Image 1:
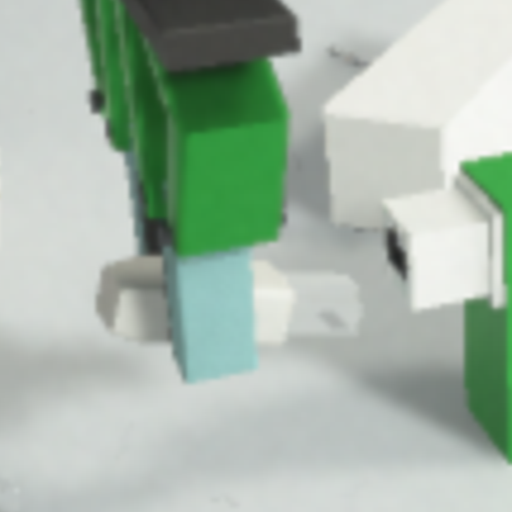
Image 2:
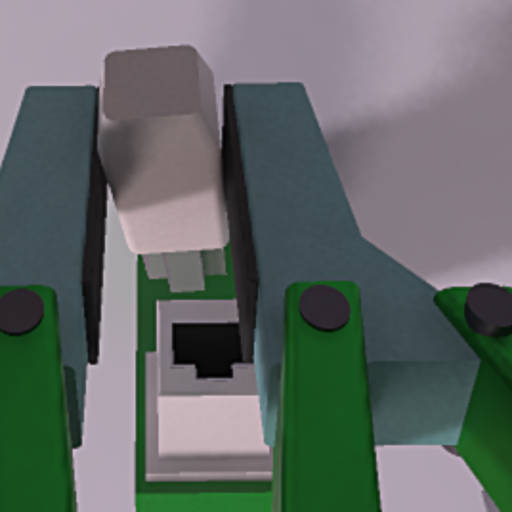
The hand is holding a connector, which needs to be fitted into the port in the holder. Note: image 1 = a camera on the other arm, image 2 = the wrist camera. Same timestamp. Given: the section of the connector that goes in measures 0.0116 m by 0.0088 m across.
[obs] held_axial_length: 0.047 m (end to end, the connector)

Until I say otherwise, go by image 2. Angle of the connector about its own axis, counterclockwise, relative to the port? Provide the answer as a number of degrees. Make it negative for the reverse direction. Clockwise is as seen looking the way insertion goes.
0

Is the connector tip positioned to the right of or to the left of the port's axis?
Left

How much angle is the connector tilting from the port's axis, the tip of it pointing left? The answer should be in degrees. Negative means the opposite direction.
-5

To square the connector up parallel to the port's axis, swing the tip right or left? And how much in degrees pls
Left, 5°

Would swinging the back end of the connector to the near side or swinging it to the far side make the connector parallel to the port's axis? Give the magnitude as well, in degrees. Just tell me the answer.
Far side, 18°

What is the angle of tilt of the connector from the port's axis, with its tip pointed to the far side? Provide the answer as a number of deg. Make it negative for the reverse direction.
+18

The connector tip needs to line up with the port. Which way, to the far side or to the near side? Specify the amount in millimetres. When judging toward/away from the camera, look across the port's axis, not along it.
Near side, 6.4 mm
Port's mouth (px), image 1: (396,255)
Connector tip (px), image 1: (347,305)
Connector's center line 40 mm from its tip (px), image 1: (146,299)
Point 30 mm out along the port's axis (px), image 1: (245,286)
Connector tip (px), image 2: (186,255)
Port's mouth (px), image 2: (211,343)
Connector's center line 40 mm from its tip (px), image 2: (158,115)
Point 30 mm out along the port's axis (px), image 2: (215,198)
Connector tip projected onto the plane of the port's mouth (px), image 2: (186,306)
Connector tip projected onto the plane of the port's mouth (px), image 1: (404,293)

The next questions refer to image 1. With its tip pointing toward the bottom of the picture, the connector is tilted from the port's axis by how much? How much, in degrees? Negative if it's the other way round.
+12

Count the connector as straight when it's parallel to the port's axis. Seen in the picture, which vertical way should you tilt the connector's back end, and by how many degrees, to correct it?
Down, 12°
